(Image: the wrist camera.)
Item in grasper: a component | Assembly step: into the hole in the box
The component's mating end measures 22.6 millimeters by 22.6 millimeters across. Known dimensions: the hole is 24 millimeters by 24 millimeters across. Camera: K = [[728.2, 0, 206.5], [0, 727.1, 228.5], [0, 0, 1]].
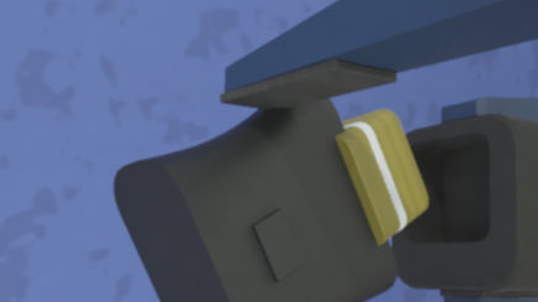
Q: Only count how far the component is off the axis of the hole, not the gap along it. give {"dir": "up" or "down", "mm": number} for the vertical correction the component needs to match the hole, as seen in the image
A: {"dir": "down", "mm": 3.2}

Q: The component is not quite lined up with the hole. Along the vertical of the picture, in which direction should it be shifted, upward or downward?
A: Downward

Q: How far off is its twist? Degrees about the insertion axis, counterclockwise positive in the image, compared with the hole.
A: +3.7

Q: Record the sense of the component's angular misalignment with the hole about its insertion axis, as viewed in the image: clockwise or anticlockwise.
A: anticlockwise

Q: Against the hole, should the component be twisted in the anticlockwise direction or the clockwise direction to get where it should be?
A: clockwise

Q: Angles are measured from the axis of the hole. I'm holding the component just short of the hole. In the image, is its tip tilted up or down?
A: Up

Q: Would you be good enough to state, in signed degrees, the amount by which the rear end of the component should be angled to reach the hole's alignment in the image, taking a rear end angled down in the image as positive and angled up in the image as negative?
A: -24.7°

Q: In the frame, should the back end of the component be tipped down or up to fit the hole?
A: up

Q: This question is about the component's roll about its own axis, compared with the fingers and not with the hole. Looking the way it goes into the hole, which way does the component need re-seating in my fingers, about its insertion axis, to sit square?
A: Clockwise

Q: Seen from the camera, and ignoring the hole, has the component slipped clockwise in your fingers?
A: No

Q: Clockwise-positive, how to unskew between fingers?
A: +7.9°

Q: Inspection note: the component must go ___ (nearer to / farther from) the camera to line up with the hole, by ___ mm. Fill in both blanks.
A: Nearer to, 0.8 mm

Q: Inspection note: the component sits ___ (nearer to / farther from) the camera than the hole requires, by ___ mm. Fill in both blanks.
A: Farther from, 0.8 mm

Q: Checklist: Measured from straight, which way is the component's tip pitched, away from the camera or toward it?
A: The tip is pitched 12.6° away from the camera.

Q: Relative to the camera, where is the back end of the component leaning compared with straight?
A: Toward the camera

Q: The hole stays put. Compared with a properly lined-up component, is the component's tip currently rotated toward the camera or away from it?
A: The tip is rotated 12.6° away from the camera.
